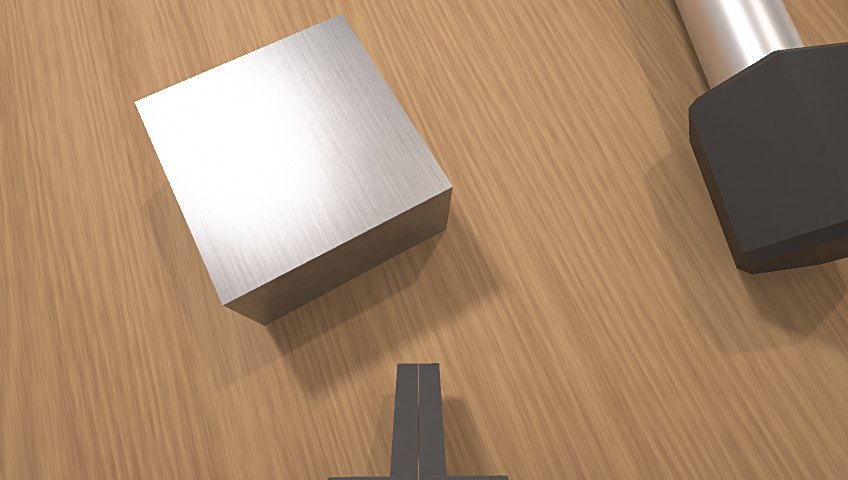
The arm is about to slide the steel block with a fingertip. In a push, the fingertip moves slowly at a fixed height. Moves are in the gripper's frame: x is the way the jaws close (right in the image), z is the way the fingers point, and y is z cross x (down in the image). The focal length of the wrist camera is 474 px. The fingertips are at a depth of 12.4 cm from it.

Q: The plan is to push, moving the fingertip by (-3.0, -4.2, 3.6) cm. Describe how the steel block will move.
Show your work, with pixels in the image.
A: The push goes from (418, 384) to (316, 193).
In the image, it goes mostly up.
The center of mass is at (303, 170). Projected to the push's height, it's at (309, 182).
The push's line passes through the center of mass.
Pushing up, through the center of mass, slides it with almost no turn.
Answer: It slides along with almost no turn.

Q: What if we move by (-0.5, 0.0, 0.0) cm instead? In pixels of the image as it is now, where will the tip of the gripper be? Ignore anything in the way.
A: (399, 384)

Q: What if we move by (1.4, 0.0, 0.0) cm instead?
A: (471, 384)
